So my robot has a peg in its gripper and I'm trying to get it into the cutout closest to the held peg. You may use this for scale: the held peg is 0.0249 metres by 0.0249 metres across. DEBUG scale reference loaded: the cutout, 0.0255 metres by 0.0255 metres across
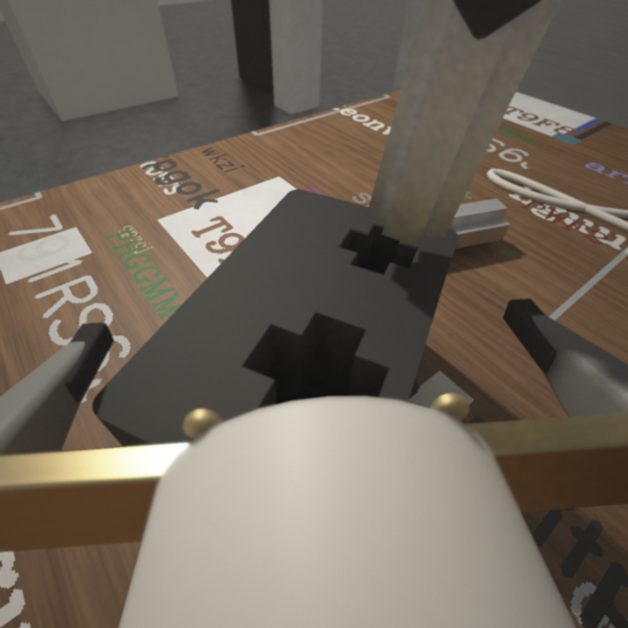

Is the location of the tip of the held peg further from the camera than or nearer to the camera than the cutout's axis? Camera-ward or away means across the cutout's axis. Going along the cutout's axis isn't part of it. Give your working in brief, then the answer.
Tip at (407, 218), cutout at (379, 247)
Gap along the axis ≈ 14.5 mm
Pushed straight in, it lands at (398, 253)
Its miss has a component of 2.8 px nearer to the camera
Scale that way ≈ 1.76 px/mm
Offset = 2.8 / 1.76 = 1.6 mm
So: nearer
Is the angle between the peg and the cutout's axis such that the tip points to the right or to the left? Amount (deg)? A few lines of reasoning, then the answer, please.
Tip at (407, 218)
30 mm back along its center line: (443, 123)
If it were straight, that would be at (431, 121)
The difference has a component of 12.4 px to the right
At about 3.91 px/mm, that's 12.4 / 3.91 = 3.2 mm
Its tail end leans asin(3.2 / 30) = 6° that way, so its tip points to the left
So: left, 6 degrees
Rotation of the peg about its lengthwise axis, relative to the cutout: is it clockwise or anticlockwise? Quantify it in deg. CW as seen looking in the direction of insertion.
anticlockwise, 3 degrees
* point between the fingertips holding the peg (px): (470, 3)
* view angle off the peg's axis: 58 degrees
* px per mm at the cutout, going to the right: 2.8
